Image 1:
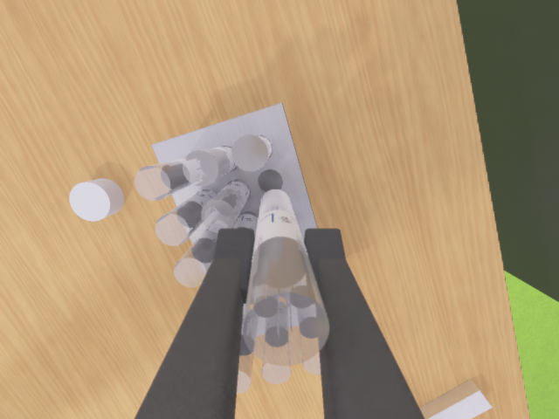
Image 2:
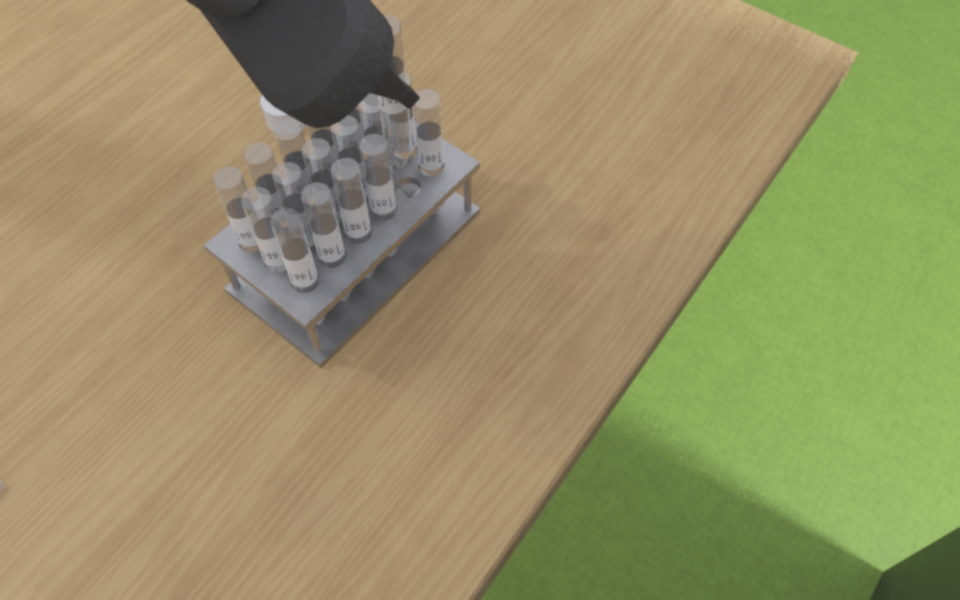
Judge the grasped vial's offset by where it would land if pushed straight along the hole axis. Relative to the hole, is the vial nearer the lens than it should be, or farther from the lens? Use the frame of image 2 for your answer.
Nearer
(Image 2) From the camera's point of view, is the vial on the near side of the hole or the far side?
The near side.
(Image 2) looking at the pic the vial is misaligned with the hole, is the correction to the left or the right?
to the right
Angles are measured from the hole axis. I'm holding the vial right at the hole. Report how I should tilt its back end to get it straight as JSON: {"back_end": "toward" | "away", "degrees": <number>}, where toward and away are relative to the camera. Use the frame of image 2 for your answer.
{"back_end": "away", "degrees": 2}
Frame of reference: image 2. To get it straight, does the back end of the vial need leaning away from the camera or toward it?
Away from the camera
